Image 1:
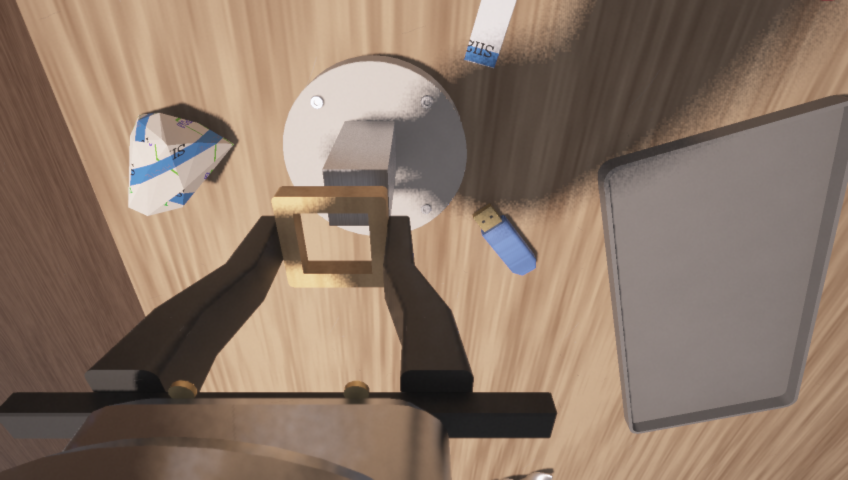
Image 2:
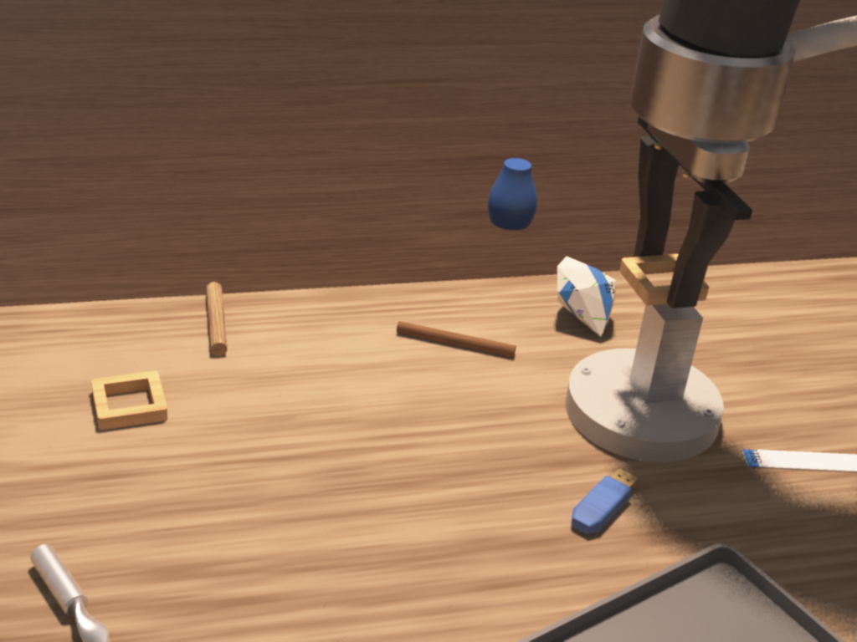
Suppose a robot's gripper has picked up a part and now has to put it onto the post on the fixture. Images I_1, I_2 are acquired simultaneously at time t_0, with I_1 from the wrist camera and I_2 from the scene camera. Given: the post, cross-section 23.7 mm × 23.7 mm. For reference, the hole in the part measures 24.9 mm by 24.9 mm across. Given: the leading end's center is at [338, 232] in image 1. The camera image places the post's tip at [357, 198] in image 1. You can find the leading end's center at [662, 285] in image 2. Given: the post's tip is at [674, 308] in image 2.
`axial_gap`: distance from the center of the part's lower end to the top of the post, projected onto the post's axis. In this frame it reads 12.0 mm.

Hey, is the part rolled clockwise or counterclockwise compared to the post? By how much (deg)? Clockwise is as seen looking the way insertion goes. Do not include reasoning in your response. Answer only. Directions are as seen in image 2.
0 degrees
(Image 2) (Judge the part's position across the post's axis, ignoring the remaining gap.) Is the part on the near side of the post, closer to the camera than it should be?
No
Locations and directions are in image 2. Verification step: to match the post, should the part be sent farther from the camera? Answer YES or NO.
NO
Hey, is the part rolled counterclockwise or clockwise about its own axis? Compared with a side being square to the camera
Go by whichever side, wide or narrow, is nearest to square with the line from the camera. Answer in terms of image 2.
counterclockwise
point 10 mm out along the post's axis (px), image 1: [353, 211]
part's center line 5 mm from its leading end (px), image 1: [335, 239]
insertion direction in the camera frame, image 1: [0.00, -0.54, 0.84]
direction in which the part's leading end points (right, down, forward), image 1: [0.00, -0.54, 0.84]
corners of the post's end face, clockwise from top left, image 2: [646, 298], [684, 295], [703, 317], [664, 321]
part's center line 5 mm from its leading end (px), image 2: [663, 277]
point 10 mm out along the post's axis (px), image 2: [678, 293]
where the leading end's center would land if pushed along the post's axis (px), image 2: [658, 303]
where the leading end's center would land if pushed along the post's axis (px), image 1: [342, 216]
